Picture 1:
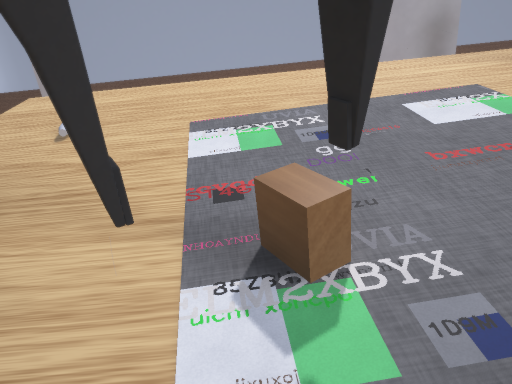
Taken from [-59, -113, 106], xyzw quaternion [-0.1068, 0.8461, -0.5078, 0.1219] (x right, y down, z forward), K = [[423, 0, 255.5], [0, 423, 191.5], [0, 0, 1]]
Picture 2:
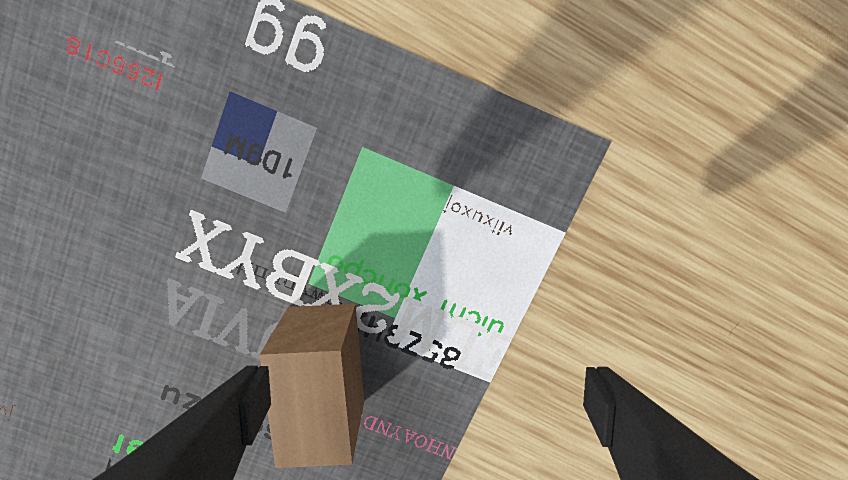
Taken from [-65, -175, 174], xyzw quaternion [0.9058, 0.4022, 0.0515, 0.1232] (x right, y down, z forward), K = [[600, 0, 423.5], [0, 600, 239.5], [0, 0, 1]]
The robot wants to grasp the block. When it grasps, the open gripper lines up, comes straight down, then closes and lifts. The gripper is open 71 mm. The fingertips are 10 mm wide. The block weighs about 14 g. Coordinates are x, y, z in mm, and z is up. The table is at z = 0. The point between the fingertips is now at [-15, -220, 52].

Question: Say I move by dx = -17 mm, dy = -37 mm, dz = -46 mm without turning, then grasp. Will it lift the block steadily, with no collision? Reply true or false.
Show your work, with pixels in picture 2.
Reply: Open fingertips: [184, 346] and [415, 346]
Their height above the table: 5 mm
Way in: clear.
The fingers overlap it by 28 mm from their tips.
Width at the pads: 21 mm
Once gripped, the pads press on it head-on.
Weight: about 14 g
Center of mass: [318, 380], 5 mm horizontally from the middle of where it's gripped
The pads can hold that.
Answer: true

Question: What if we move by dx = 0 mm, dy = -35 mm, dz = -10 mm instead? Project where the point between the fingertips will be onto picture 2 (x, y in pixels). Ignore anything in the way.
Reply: [323, 449]

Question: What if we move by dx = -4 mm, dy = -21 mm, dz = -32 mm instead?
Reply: [364, 363]

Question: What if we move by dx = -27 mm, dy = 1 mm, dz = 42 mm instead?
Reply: [311, 404]

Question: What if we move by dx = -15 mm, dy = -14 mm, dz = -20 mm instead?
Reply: [346, 340]

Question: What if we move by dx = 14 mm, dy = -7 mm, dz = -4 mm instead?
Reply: [443, 435]
